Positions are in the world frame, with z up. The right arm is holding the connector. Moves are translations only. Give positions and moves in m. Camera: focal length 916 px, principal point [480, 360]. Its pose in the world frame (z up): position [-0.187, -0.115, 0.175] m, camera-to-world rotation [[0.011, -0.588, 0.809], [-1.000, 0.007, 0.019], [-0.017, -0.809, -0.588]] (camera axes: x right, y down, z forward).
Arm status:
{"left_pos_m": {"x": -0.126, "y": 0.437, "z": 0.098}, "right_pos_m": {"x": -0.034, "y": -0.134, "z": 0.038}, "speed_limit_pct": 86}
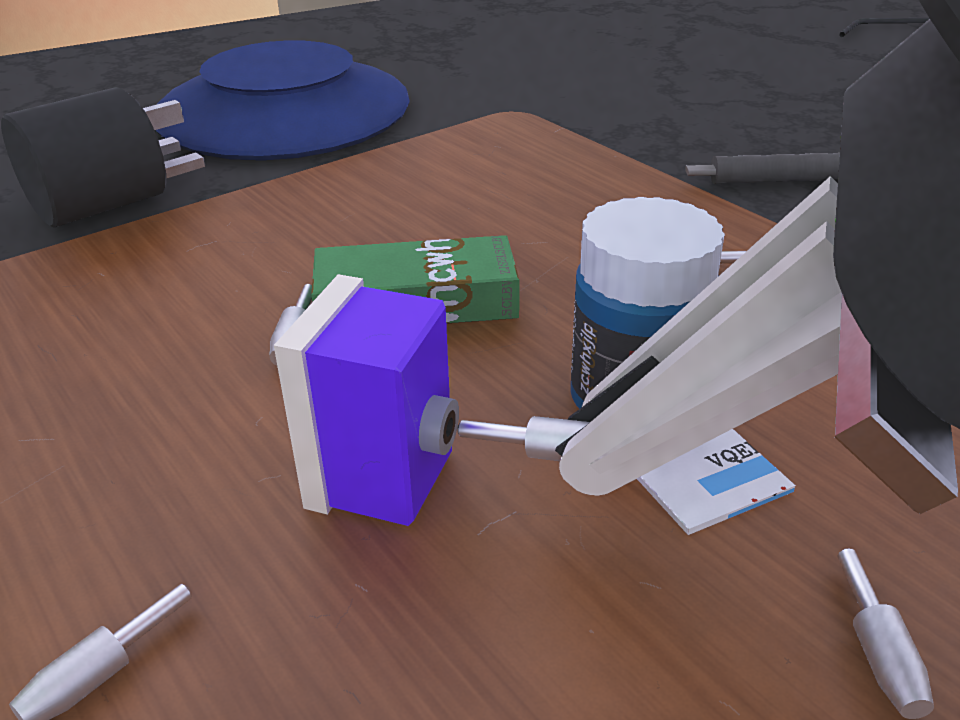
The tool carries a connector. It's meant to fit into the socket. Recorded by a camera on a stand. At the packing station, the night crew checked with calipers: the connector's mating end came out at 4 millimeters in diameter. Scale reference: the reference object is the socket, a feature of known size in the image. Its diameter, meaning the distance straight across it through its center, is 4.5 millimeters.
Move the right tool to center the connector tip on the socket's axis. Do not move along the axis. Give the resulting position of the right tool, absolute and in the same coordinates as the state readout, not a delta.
{"x": -0.035, "y": -0.134, "z": 0.039}
